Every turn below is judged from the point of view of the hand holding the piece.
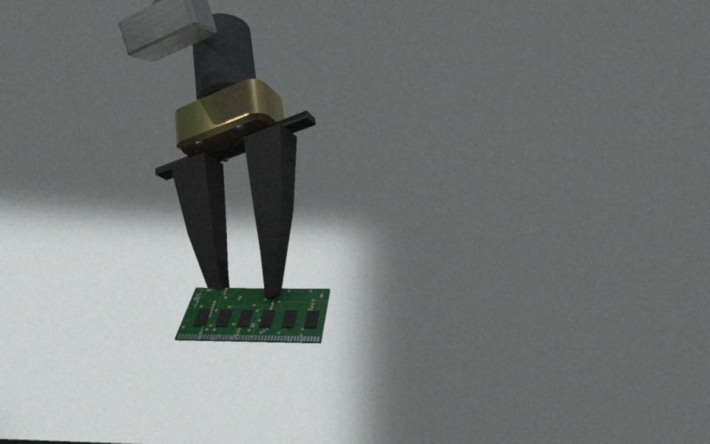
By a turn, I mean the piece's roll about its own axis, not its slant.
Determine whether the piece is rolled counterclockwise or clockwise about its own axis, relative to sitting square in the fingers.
Counterclockwise
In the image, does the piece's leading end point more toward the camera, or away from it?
Toward
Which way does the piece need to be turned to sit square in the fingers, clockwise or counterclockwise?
Clockwise
